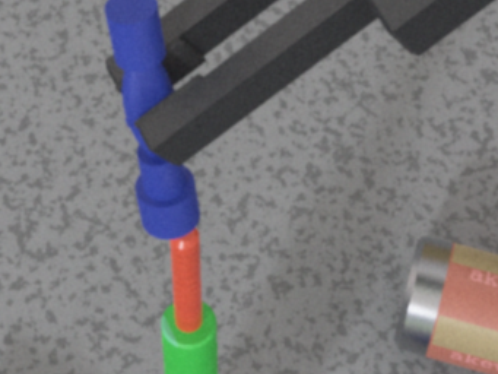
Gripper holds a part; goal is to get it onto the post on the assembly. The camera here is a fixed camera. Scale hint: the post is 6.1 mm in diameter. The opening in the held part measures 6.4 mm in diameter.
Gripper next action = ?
Tilt the part's tail end 5° right and 10° closer to the camera, pivoting on its leading end. Move the part 2.6 mm right and 2.7 mm farther from the camera. Then push it straight on.
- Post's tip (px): [184, 233]
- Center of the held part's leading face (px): [171, 217]
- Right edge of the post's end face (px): [194, 232]
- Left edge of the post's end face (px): [174, 234]
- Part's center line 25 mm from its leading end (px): [154, 131]
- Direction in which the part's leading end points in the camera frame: [0.11, 0.77, 0.63]
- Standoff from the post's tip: 11.0 mm
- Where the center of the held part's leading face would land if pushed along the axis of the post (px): [172, 245]
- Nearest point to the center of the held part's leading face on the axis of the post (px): [183, 205]
